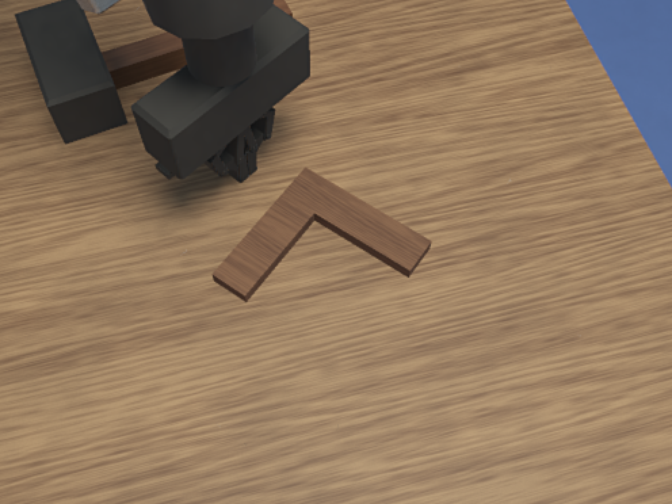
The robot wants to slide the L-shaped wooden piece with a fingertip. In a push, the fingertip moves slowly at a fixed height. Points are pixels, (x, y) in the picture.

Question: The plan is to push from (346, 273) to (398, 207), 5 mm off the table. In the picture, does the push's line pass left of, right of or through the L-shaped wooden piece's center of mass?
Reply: Right of it

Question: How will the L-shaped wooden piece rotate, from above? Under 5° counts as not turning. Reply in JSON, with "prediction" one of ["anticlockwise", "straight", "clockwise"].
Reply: {"prediction": "anticlockwise"}
